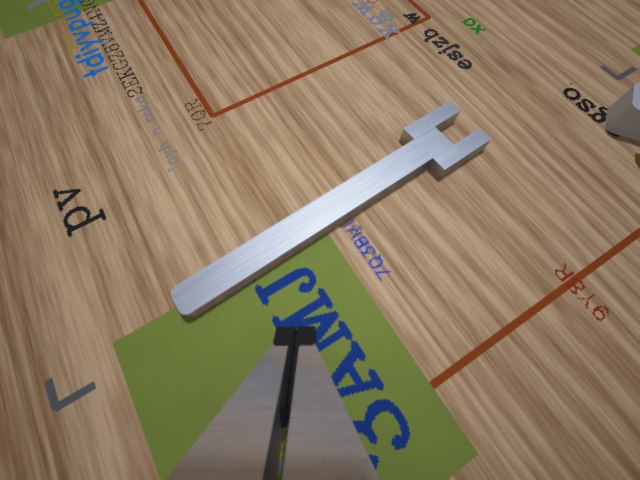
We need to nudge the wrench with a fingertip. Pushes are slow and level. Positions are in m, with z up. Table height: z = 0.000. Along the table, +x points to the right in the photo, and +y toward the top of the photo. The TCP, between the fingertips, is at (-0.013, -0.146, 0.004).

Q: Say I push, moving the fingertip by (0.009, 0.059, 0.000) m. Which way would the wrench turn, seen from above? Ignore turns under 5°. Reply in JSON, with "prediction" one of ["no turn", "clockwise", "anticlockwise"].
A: {"prediction": "clockwise"}
